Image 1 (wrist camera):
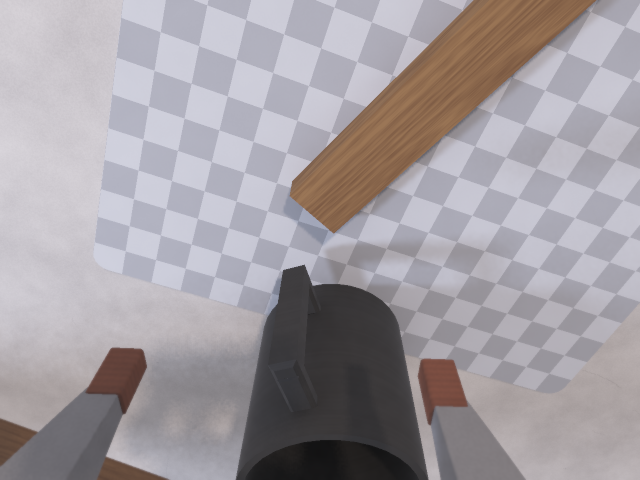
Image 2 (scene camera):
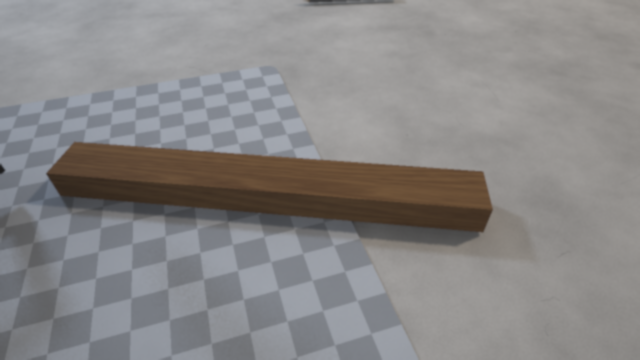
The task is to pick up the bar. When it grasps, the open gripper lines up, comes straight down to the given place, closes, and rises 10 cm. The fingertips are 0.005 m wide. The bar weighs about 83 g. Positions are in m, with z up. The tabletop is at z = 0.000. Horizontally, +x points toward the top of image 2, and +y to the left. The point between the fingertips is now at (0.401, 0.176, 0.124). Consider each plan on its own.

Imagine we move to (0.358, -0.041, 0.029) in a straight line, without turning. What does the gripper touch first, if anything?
Nothing

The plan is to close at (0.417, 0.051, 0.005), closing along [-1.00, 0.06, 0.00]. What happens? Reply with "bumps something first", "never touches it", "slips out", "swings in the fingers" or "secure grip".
bumps something first

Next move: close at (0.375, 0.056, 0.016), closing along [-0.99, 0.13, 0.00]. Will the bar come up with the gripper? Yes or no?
Yes

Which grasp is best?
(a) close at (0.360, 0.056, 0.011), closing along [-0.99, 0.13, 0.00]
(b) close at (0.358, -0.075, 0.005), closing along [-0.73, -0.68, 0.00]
(a)

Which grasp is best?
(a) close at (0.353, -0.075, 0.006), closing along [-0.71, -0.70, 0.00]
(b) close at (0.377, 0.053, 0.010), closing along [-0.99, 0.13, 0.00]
(b)

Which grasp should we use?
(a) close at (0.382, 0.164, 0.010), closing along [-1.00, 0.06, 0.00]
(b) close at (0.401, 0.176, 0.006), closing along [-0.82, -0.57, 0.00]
(a)

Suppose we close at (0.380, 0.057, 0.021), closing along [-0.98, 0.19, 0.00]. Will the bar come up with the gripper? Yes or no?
No

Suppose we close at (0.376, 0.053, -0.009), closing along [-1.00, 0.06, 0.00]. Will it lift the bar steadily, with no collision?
No.
